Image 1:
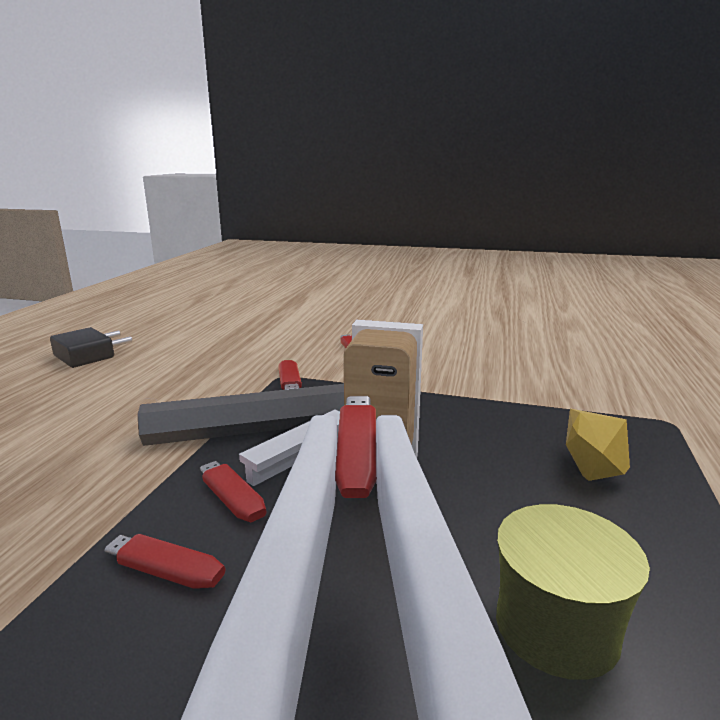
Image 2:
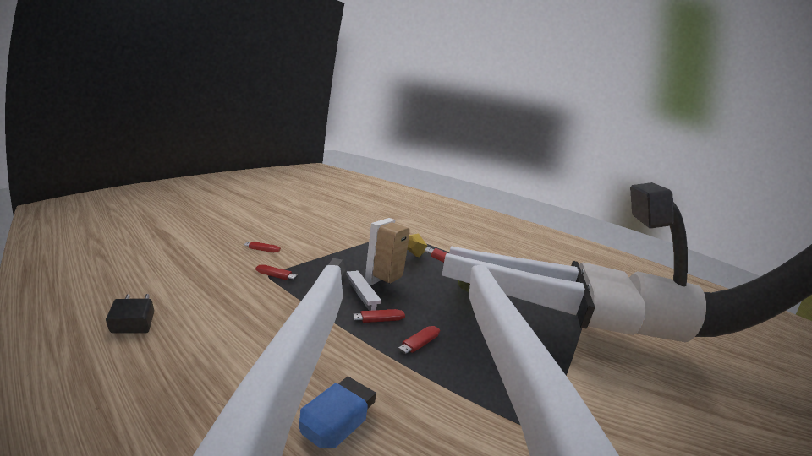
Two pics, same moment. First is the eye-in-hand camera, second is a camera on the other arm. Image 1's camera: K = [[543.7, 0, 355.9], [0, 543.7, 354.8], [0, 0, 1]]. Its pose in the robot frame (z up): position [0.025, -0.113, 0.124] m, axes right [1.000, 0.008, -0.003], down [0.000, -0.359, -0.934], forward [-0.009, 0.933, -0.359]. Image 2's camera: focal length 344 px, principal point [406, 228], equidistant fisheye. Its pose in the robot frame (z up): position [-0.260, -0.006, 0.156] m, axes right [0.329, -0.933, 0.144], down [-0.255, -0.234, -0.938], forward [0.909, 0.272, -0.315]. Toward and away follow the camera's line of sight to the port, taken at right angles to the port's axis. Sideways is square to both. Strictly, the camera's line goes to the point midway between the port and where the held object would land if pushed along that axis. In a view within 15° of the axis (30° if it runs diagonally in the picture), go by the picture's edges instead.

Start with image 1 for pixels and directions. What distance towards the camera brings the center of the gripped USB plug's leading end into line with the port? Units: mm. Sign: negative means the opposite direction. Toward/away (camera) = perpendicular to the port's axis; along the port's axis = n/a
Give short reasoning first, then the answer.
Image 1: tip at [358, 399], port at [384, 370]
Image 2: tip at [426, 248], port at [403, 238]
Let g be the gap along the axis, d the offset away from image 1's camera, and s the offset to the right in image 1
s ≈ -3.3 mm
In image 1 it looks 12.8 mm out along the axis: 0.42 g + 0.91 d + 0.02 s = 12.8
In image 2 it looks 22.1 mm out along the axis: 0.88 g - 0.02 d + 0.47 s = 22.1
Solving: g = 26.9 mm, d = 1.7 mm
Final answer: 1.7
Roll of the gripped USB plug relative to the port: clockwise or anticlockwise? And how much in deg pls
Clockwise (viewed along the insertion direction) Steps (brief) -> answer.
Across its tip, its midline runs from [346, 399] to [370, 399]
Matched to the port, that would run from [346, 399] to [370, 399]
So it's rolled about 0°
Final answer: 0 deg
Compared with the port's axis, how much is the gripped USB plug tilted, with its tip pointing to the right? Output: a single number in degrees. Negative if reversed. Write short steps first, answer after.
Tip at [358, 399]
30 mm back along its center line: [356, 458]
If it were straight, that would be at [334, 441]
The difference has a component of 26.9 px to the right
At about 3.35 px/mm, that's 26.9 / 3.35 = 8.0 mm
Its tail end leans asin(8.0 / 30) = 15° that way, so its tip points to the left
Final answer: -15
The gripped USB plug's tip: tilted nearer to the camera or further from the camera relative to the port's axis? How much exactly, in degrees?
4 deg nearer
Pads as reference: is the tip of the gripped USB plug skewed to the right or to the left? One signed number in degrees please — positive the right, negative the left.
1
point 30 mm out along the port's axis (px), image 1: [367, 403]
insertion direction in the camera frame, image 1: [0.24, -0.35, 0.91]
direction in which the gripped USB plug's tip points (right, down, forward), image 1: [0.02, -0.52, 0.85]
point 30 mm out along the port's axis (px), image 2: [431, 248]
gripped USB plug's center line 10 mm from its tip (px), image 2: [436, 253]
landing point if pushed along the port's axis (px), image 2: [401, 239]
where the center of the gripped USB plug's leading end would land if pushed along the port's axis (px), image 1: [374, 370]
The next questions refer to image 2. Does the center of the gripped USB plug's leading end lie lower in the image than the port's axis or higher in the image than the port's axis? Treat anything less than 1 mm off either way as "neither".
lower
